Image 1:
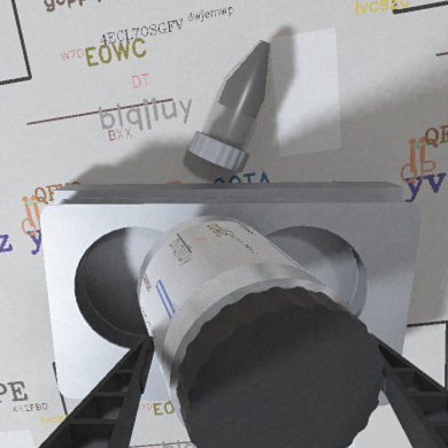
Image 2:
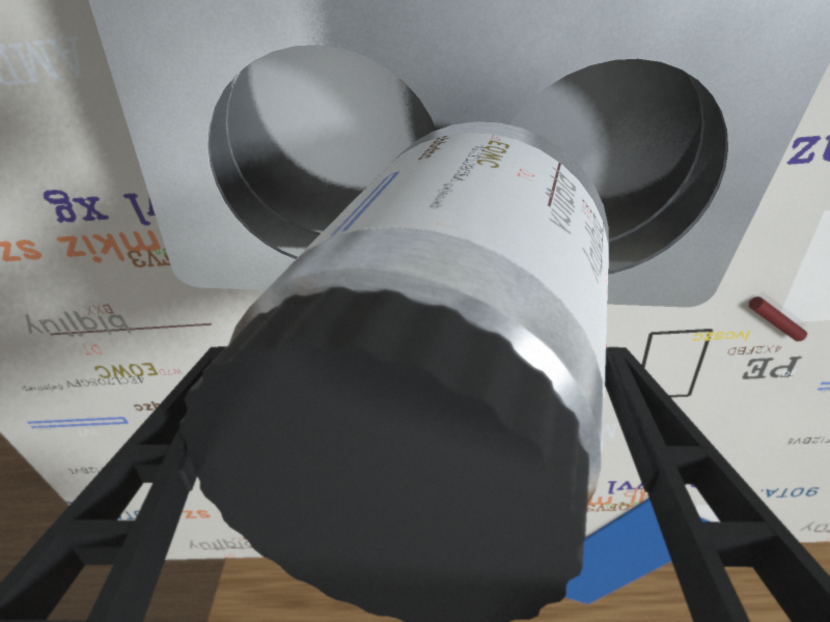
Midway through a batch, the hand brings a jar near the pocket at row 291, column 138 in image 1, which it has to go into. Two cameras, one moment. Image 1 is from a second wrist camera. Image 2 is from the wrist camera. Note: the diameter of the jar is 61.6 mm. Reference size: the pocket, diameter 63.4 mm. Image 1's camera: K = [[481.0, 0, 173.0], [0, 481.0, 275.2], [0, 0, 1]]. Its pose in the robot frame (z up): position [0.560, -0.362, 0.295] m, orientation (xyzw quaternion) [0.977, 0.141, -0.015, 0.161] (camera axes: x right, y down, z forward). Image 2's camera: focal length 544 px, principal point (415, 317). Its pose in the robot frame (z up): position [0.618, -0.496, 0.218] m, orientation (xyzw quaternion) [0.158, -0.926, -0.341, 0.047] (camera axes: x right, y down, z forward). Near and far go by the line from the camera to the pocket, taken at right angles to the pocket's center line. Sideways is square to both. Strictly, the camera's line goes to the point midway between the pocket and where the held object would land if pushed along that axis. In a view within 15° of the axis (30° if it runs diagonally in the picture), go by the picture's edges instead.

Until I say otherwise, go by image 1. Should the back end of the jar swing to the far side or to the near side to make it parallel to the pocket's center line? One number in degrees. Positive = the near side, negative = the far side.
0

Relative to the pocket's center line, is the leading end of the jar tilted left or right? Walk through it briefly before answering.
Leading end at (206, 282)
50 mm back along its center line: (245, 338)
If it were straight, that would be at (205, 330)
The difference has a component of 41.6 px right
At about 2.93 px/mm, that's 41.6 / 2.93 = 14.2 mm
Its back end leans asin(14.2 / 50) = 16° that way, so its leading end points left
Final answer: left

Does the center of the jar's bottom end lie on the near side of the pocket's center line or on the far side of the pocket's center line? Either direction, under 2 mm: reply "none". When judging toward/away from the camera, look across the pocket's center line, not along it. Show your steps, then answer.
Image 1: leading end at (206, 282), pocket at (138, 291)
Image 2: leading end at (484, 240), pocket at (603, 183)
Let g be the gap along the axis, d the offset away from image 1's camera, and s the offset to the right in image 1
s ≈ 29.3 mm
In image 1 it looks -14.8 mm out along the axis: 0.37 g + 0.92 d - 0.16 s = -14.8
In image 2 it looks -2.1 mm out along the axis: 0.52 g - 0.53 d - 0.67 s = -2.1
Solving: g = 16.0 mm, d = -17.4 mm
Final answer: near side
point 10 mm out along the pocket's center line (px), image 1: (135, 298)
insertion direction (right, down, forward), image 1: [0.07, -0.31, 0.95]
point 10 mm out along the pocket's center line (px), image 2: (613, 200)
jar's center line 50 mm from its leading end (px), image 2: (433, 356)
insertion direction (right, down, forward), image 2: [0.02, -0.65, 0.76]
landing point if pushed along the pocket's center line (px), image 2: (480, 210)
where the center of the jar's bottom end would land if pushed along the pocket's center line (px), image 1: (206, 271)

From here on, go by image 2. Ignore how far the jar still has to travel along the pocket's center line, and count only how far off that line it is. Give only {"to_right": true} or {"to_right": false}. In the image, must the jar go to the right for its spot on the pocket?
{"to_right": true}

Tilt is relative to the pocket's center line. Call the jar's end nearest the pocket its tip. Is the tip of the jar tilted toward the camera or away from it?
away

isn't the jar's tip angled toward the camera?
no
